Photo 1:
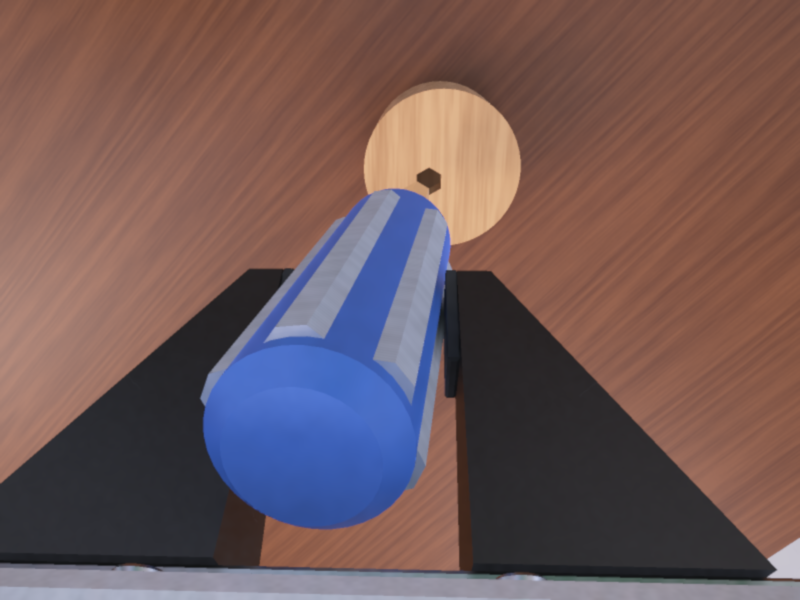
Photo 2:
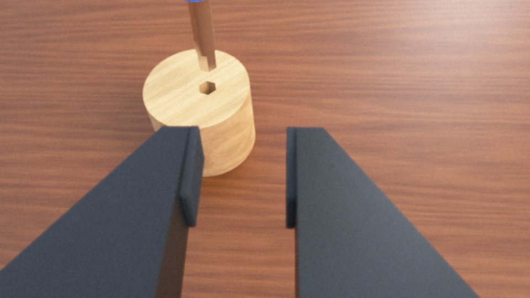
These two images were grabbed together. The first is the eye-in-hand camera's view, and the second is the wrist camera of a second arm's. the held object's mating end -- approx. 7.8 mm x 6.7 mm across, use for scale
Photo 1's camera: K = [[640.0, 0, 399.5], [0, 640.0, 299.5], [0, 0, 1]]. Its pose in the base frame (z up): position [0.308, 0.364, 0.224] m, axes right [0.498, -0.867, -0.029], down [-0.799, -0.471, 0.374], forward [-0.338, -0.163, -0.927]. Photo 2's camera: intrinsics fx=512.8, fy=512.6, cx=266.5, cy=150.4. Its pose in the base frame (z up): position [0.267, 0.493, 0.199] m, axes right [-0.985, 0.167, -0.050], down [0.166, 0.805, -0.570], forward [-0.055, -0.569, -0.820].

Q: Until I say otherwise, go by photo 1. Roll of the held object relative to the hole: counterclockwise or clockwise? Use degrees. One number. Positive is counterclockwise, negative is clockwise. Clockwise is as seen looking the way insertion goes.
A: 0
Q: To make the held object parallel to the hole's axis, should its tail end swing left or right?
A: Right
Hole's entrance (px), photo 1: (428, 181)
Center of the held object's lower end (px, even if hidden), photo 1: (416, 195)
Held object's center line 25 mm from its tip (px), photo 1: (406, 218)
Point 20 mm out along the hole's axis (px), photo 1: (429, 196)
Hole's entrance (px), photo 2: (207, 87)
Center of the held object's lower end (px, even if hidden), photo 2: (207, 65)
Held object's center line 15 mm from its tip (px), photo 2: (204, 39)
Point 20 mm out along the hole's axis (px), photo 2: (199, 53)
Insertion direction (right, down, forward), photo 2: [0.05, 0.57, 0.82]
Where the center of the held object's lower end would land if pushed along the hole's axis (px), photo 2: (213, 91)
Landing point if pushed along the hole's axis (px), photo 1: (416, 183)
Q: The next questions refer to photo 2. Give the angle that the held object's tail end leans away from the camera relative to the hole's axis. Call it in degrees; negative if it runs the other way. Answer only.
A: -5
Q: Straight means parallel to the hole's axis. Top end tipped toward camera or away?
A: toward
